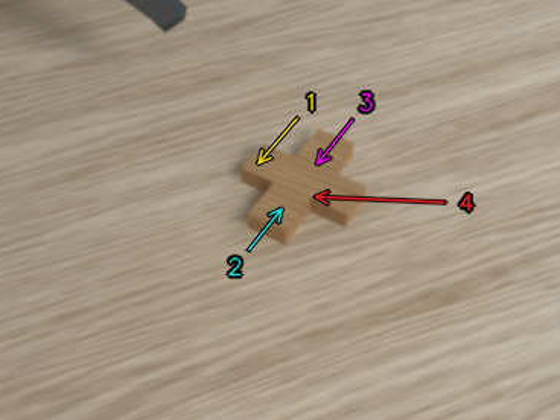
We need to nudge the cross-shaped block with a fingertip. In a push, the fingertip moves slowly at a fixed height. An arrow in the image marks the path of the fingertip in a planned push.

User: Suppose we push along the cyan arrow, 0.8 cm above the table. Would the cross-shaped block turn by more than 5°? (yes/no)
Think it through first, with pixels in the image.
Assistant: The push goes from (248, 250) to (281, 209).
In the image, it goes mostly up.
The center of mass is at (302, 184).
The push's line passes through the center of mass.
Pushing up, through the center of mass, slides it with almost no turn.
Answer: no
